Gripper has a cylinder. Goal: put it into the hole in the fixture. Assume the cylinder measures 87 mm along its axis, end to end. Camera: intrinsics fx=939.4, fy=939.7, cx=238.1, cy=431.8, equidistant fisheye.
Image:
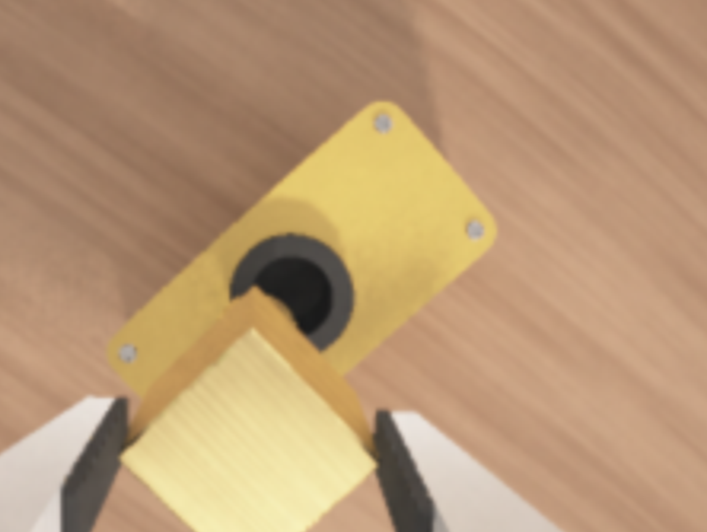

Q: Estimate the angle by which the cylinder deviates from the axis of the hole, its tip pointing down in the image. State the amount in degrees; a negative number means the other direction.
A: -2
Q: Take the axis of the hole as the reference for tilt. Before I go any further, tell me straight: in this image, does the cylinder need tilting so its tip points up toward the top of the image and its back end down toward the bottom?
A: No
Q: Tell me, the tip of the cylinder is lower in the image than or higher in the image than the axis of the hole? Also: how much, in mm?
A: lower, 7 mm
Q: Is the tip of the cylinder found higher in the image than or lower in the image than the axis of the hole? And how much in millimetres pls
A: lower, 7 mm
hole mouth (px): x=291, y=297
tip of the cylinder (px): x=255, y=333
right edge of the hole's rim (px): x=333, y=298
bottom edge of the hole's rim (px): x=291, y=338
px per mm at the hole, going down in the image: 4.4
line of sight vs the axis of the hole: 6°
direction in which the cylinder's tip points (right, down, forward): [0.03, -0.29, 0.96]
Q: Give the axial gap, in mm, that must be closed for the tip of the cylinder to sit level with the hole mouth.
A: Can't tell exactly from nearly end-on: about 5 to 28 mm. A look from the side would help.
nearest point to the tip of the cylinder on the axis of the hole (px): x=293, y=303
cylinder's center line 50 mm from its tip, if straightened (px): x=253, y=378
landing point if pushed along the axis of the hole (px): x=255, y=326
